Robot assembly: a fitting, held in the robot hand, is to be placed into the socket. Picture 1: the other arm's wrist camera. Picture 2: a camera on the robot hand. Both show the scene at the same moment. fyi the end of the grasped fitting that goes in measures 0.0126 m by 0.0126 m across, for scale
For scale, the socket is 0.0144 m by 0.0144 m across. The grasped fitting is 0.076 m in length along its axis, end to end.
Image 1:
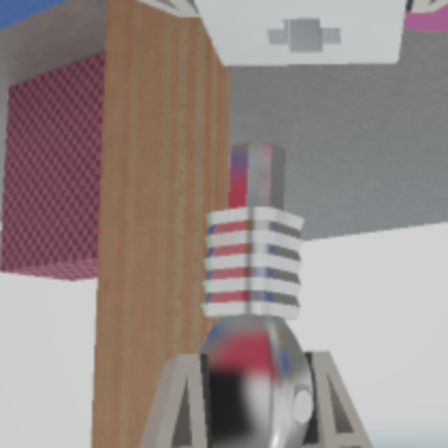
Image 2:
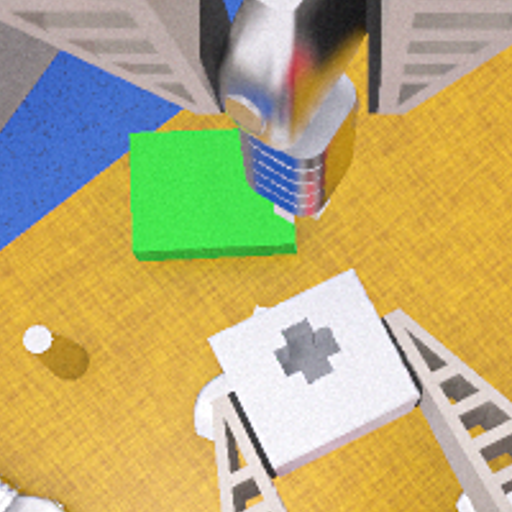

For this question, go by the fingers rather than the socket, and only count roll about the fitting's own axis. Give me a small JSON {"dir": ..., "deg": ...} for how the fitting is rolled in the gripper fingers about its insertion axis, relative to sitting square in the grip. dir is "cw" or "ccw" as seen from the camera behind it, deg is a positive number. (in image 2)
{"dir": "cw", "deg": 31.3}

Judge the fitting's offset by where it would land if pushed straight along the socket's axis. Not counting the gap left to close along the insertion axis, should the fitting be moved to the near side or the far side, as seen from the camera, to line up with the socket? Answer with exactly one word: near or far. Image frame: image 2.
near

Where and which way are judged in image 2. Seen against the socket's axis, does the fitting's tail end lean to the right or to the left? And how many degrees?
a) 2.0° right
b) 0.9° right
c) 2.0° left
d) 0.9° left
a

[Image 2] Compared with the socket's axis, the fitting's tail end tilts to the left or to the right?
Right

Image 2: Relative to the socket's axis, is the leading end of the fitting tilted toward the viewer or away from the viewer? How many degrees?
Away, 0.6°

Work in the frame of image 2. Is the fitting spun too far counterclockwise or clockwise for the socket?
Counterclockwise

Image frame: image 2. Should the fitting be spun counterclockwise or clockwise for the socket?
Clockwise

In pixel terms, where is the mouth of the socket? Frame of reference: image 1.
[303, 36]

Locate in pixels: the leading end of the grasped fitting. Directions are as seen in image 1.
[258, 150]

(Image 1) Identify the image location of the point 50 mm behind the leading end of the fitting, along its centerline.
[249, 361]

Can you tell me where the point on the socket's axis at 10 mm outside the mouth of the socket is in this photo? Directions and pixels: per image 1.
[303, 84]

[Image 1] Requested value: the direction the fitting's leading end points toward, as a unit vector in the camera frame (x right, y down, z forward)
[0.02, -0.99, 0.15]

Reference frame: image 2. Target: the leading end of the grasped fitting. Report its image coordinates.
[299, 196]

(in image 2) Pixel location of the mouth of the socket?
[307, 350]

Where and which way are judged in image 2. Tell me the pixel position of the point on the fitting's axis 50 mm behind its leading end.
[298, 72]

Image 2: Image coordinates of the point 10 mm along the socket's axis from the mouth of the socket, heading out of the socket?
[306, 340]

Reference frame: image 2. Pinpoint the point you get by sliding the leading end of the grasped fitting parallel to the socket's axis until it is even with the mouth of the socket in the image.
[301, 221]

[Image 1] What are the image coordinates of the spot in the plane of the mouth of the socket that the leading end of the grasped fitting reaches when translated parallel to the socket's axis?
[258, 94]

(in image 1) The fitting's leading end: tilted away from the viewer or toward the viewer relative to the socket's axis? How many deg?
Away, 1.1°

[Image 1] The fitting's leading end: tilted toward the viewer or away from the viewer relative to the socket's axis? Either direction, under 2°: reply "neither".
neither
